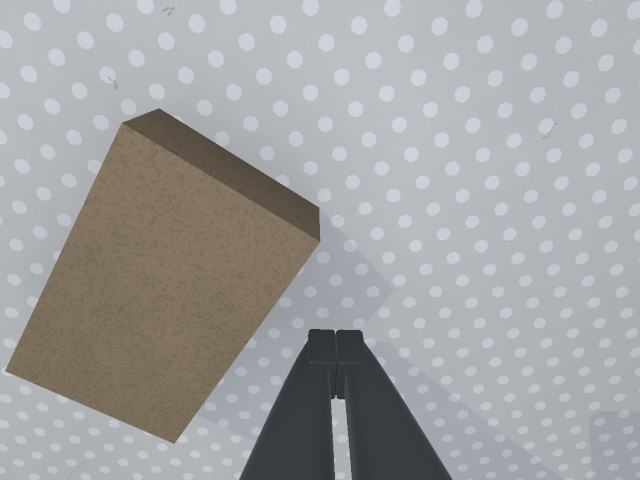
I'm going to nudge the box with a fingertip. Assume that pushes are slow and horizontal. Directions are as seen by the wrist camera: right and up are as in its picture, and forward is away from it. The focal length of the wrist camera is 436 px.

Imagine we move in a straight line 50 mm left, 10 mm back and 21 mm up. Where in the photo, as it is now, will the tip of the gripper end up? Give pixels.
(183, 290)

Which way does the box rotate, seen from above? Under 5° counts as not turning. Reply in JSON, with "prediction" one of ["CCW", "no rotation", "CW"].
{"prediction": "no rotation"}
